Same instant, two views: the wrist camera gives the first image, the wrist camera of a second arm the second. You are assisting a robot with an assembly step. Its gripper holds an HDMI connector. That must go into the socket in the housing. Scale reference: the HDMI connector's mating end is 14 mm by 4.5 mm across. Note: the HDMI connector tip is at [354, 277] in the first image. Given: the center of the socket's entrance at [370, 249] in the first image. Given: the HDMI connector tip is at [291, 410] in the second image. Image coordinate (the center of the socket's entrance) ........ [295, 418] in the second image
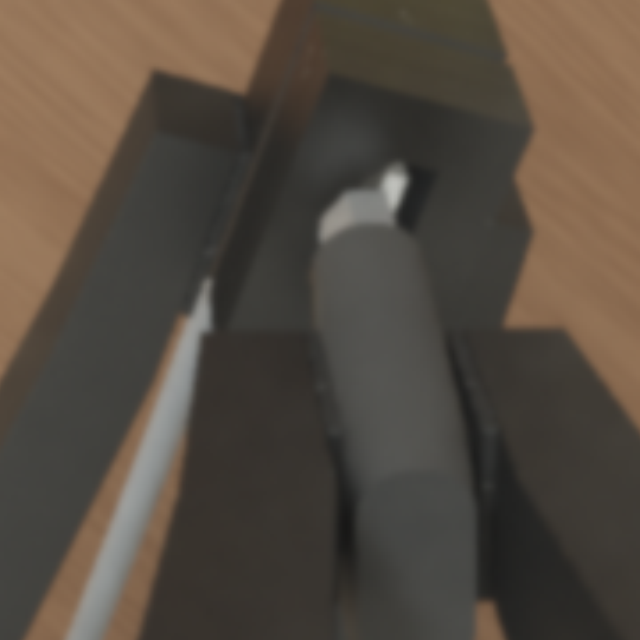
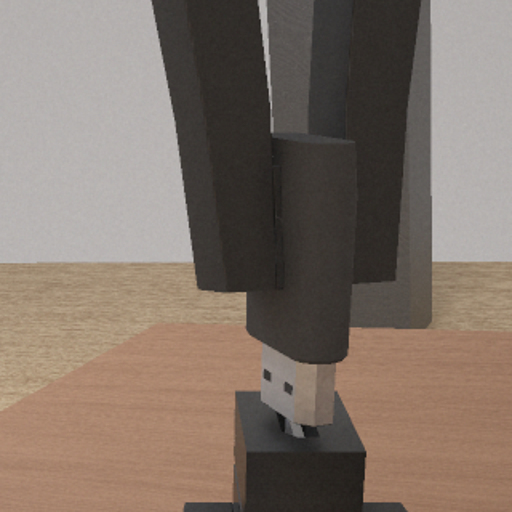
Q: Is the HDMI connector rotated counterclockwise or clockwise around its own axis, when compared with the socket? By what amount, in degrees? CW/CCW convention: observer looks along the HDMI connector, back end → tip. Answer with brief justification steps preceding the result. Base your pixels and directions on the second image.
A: Across its tip, its midline runs from [276, 412] to [306, 408]
Matched to the socket, that would run from [274, 410] to [308, 410]
So it's rolled about 21° counterclockwise
=> 21 degrees counterclockwise

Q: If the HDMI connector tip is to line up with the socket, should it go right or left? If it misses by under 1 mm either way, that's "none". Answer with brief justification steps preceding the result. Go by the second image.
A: Tip at [291, 410], socket at [295, 418]
Gap along the axis ≈ 1.7 mm
Pushed straight in, it lands at [291, 422]
Its miss has a component of 4.0 px left
Scale that way ≈ 7.5 px/mm
Offset = 4.0 / 7.5 = 0.5 mm
=> none

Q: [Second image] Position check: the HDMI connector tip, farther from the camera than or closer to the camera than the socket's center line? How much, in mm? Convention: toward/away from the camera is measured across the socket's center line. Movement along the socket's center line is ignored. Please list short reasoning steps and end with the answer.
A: The second image: tip at [291, 410], socket at [295, 418]
The first image: tip at [354, 277], socket at [370, 249]
Let g be the gap along the axis, d the offset away from the second image's camera, and s the offset to the right in the second image
s ≈ -0.5 mm
In the second image it looks 1.0 mm out along the axis: 0.94 g + 0.33 d = 1.0
In the first image it looks 1.7 mm out along the axis: 0.52 g - 0.68 d + 0.52 s = 1.7
Solving: g = 1.6 mm, d = -1.6 mm
=> 1.6 mm closer

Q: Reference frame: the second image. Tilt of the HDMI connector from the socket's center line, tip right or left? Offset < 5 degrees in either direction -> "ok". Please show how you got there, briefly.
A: Tip at [291, 410]
30 mm back along its center line: [301, 179]
If it were straight, that would be at [301, 179]
The difference has a component of 0.0 px left
At about 8.17 px/mm, that's 0.0 / 8.17 = 0.0 mm
Its back end leans asin(0.0 / 30) = 0° that way
=> ok
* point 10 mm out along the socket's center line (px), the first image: [386, 326]
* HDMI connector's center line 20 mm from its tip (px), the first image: [386, 445]
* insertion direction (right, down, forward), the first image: [0.00, -0.47, 0.88]
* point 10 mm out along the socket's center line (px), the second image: [298, 346]
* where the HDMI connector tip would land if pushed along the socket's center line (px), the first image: [352, 265]
